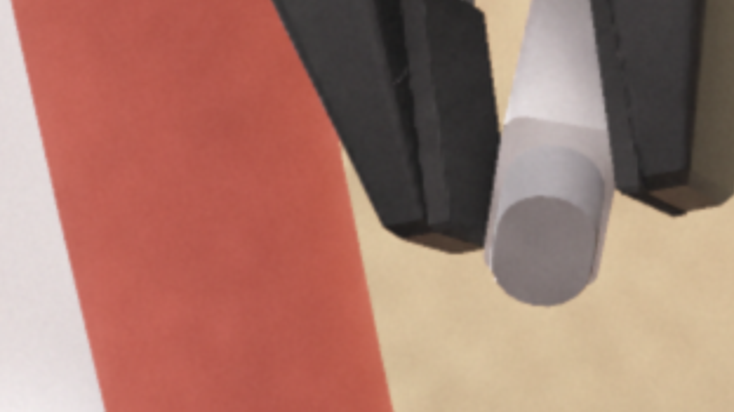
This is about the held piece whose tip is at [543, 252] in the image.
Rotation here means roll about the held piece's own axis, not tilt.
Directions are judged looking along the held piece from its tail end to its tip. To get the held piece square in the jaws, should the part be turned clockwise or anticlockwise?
Clockwise
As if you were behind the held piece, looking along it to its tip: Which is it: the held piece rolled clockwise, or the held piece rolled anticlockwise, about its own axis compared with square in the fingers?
Anticlockwise
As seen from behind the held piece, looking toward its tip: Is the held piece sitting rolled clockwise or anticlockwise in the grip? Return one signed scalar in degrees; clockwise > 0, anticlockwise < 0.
-26
